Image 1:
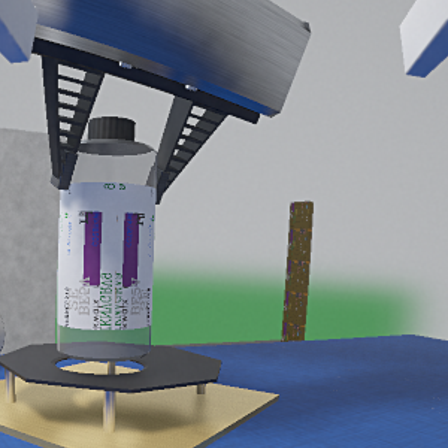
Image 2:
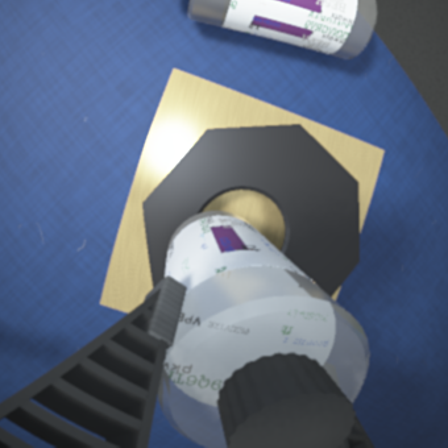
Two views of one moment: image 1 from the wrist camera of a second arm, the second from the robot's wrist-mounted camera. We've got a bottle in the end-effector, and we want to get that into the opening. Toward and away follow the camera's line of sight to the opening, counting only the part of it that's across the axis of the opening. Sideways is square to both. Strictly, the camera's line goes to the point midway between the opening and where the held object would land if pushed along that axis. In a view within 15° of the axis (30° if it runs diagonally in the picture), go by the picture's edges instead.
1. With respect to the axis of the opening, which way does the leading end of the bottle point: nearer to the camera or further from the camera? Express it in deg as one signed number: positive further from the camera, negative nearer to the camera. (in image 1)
1
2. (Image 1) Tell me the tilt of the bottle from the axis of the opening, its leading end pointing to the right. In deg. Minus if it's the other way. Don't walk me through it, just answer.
1
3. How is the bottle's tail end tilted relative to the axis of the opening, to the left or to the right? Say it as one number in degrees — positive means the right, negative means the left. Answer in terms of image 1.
-1
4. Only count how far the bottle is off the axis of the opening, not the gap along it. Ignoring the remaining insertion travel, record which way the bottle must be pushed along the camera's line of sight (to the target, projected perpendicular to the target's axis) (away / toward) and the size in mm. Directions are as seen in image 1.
Away, 15 mm
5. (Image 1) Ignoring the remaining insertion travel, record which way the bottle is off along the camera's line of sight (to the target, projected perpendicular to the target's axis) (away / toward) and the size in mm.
Toward, 15 mm
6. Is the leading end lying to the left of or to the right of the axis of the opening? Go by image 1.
right
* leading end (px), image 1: x=104, y=352
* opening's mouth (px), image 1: x=99, y=363
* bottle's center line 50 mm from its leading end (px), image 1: x=106, y=241
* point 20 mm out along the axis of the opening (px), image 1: x=101, y=322
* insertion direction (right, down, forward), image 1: [-0.06, 0.99, 0.10]
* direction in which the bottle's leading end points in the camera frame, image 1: [-0.04, 0.99, 0.13]
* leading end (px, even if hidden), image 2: x=215, y=256
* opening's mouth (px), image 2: x=242, y=235
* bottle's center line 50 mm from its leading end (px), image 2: x=234, y=304
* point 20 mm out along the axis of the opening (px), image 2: x=252, y=247
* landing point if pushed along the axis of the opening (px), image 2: x=213, y=251
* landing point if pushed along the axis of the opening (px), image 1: x=103, y=369
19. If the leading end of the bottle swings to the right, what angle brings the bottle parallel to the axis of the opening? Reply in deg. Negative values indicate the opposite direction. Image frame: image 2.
-1
